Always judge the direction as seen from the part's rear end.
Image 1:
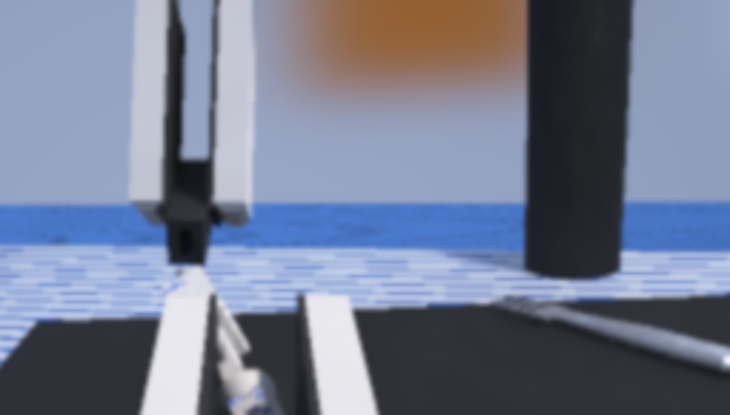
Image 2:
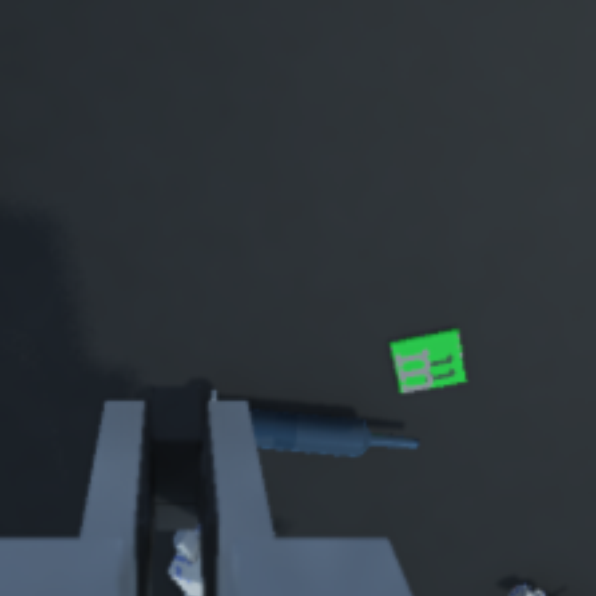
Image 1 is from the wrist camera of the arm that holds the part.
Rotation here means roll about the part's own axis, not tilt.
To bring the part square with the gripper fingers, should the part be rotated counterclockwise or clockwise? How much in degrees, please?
clockwise, 25.4°

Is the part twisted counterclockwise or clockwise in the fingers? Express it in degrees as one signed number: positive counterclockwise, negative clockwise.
25.4

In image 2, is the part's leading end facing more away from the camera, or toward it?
toward
